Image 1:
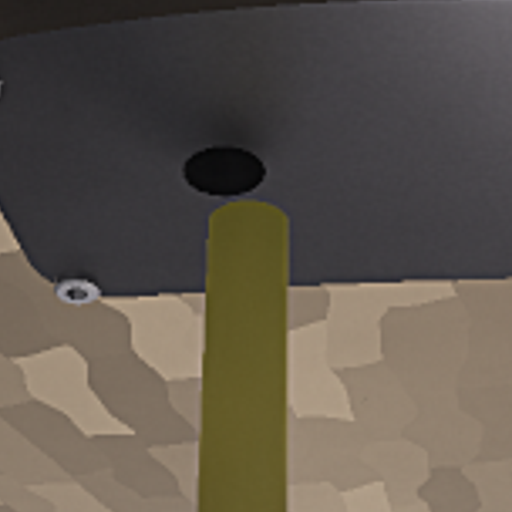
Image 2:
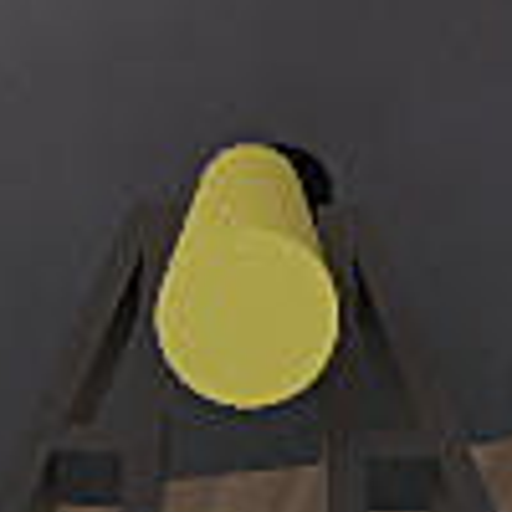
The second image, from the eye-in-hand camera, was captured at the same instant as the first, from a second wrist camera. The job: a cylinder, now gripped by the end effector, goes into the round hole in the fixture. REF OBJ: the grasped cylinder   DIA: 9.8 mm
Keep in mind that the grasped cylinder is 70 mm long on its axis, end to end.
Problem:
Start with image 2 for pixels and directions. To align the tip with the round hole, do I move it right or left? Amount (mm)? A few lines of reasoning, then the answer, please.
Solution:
Tip at (250, 195), round hole at (282, 195)
Gap along the axis ≈ 7.7 mm
Pushed straight in, it lands at (251, 188)
Its miss has a component of 31.3 px left
Scale that way ≈ 9.95 px/mm
Offset = 31.3 / 9.95 = 3.1 mm
Answer: 3.1 mm right
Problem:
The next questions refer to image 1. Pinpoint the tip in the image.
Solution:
(248, 223)
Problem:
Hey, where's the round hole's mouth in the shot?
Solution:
(224, 172)
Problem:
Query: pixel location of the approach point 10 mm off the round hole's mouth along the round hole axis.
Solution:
(222, 236)
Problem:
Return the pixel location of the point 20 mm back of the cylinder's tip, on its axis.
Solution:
(245, 366)
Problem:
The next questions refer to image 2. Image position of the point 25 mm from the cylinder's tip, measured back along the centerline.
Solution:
(249, 225)
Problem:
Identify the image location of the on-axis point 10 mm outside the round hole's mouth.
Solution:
(283, 205)
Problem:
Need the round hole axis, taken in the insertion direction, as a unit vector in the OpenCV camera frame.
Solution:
[0.00, -0.16, 0.99]
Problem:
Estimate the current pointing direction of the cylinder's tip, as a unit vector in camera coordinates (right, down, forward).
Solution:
[-0.01, -0.16, 0.99]
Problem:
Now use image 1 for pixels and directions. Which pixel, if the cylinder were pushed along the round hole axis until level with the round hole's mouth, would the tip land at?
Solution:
(249, 175)
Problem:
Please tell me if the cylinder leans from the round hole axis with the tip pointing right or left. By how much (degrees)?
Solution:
1 deg right
